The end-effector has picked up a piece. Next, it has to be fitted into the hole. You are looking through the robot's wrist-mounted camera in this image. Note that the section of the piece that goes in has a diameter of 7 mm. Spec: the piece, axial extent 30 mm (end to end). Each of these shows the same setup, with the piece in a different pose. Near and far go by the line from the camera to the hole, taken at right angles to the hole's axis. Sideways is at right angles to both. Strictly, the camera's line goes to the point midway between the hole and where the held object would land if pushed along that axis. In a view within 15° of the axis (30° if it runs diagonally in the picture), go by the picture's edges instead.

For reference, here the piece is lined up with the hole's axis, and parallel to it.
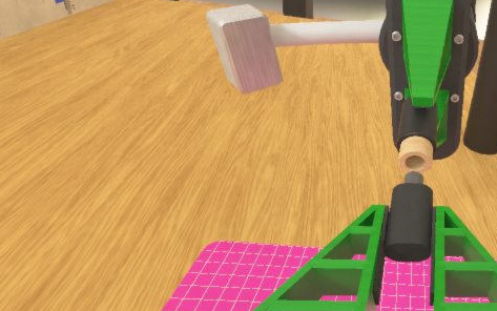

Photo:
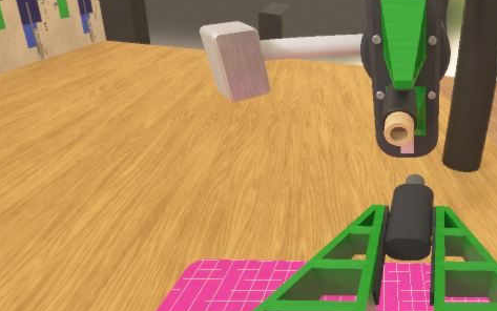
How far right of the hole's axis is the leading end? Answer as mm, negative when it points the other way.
7
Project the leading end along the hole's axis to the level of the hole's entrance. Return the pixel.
[414, 134]

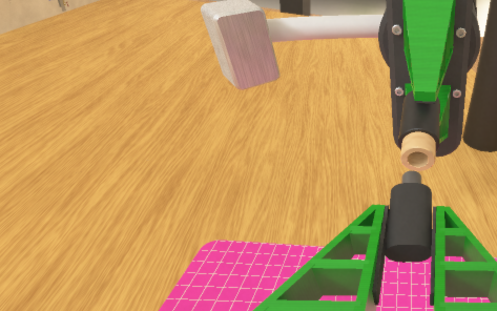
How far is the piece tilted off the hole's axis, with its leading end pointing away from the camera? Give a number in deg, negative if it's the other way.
-1
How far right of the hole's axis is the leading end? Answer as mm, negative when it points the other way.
-2
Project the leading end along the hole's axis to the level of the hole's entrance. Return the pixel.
[412, 166]

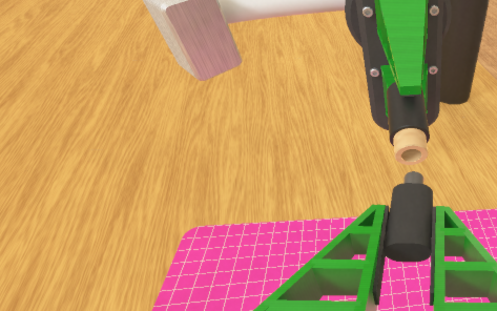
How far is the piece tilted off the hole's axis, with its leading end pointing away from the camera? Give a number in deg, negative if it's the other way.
9
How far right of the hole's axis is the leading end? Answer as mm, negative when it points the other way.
0
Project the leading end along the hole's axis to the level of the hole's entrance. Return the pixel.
[411, 155]

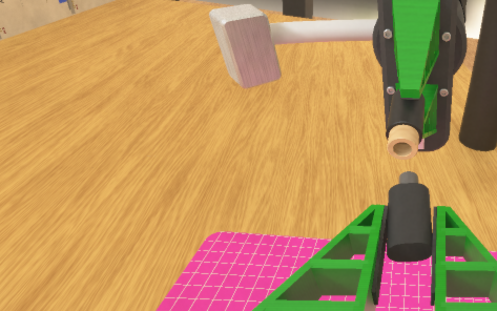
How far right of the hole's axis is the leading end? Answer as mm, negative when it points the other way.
3
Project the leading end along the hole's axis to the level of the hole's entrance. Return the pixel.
[412, 140]

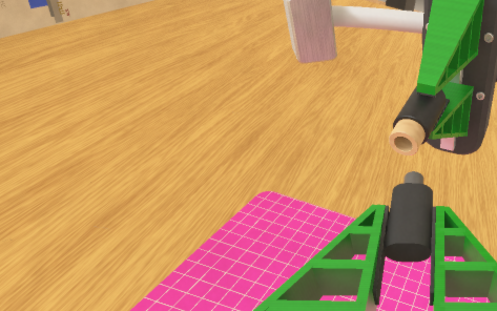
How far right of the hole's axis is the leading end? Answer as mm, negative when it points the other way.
9
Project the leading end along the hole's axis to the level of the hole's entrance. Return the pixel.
[427, 150]

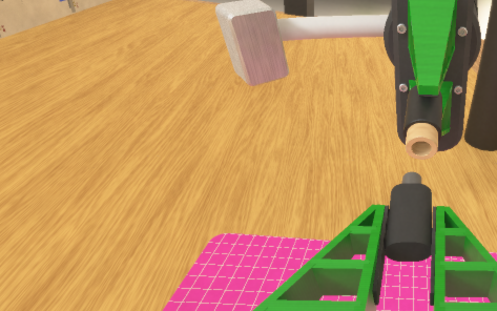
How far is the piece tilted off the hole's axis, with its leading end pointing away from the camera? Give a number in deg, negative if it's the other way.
1
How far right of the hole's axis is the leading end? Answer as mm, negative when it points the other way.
-3
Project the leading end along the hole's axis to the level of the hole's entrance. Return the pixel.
[414, 150]

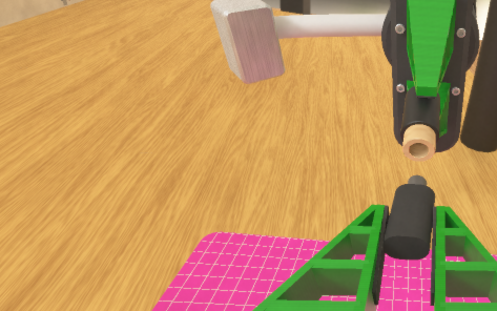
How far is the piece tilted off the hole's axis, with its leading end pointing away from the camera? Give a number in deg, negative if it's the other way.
8
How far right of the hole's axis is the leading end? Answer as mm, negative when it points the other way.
0
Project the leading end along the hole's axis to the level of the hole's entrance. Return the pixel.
[419, 156]
